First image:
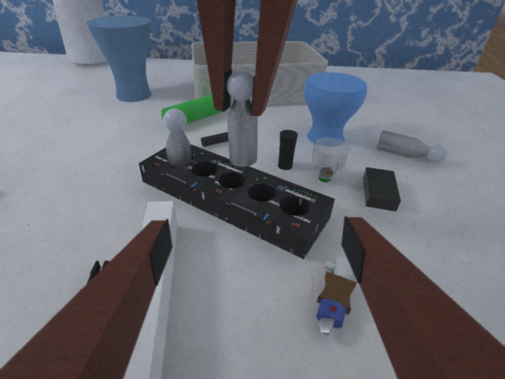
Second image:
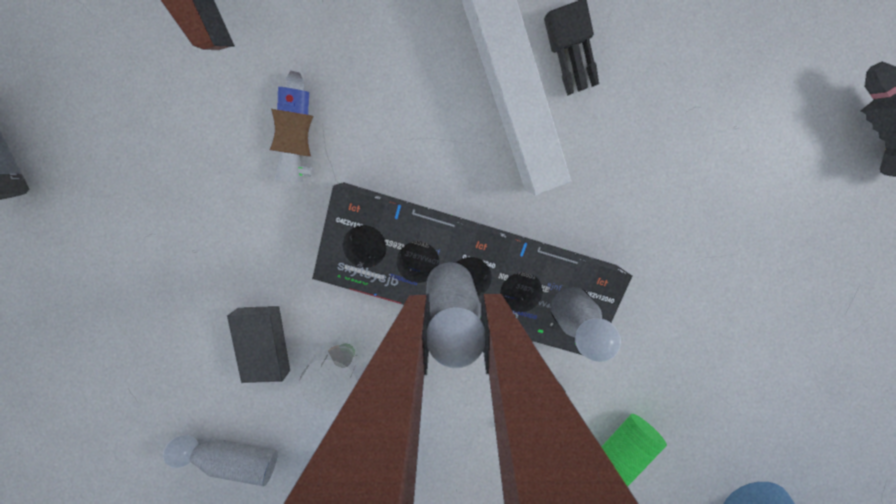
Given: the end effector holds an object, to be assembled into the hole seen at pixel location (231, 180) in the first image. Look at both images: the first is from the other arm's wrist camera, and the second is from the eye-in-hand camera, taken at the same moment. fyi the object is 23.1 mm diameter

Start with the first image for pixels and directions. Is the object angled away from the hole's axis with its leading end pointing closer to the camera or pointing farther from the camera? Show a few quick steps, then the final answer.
If it were straight, the object would be seen about 57° from end-on
It's seen about 56° from end-on
Its rear end leans 57 - 56 = 1° closer to the camera, so its leading end points farther from the camera
So: farther

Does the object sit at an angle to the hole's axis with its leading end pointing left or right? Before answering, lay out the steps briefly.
Leading end at [243, 159]
50 mm back along its center line: [241, 102]
If it were straight, that would be at [244, 101]
The difference has a component of 2.7 px left
At about 1.37 px/mm, that's 2.7 / 1.37 = 2.0 mm
Its rear end leans asin(2.0 / 50) = 2° that way, so its leading end points right
So: right

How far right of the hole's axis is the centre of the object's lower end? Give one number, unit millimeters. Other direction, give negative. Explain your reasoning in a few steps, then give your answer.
Leading end at [243, 159], hole at [231, 180]
Gap along the axis ≈ 28.3 mm
Pushed straight in, it lands at [242, 186]
Its miss has a component of 11.0 px right
Scale that way ≈ 1.12 px/mm
Offset = 11.0 / 1.12 = 9.8 mm
So: 9.8

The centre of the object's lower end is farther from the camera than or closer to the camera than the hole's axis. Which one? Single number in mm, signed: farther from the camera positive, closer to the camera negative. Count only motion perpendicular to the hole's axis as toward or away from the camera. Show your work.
The first image: leading end at [243, 159], hole at [231, 180]
The second image: leading end at [449, 284], hole at [470, 277]
Let g be the gap along the axis, d the offset away from the first image's camera, and s the offset to the right in the first image
s ≈ 9.8 mm
In the first image it looks 17.4 mm out along the axis: 0.8 g + 0.59 d - 0.01 s = 17.4
In the second image it looks 1.7 mm out along the axis: 0.32 g + 0.94 d + 0.11 s = 1.7
Solving: g = 28.6 mm, d = -9.1 mm
So: -9.1
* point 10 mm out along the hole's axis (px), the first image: [231, 170]
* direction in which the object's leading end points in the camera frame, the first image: [0.01, 0.77, 0.64]
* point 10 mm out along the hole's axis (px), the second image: [471, 283]
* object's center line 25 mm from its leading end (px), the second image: [451, 301]
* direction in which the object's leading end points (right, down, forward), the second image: [-0.03, -0.22, 0.97]
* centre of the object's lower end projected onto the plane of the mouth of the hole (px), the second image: [449, 268]

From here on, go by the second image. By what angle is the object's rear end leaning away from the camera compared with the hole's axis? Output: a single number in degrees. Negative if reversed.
-2
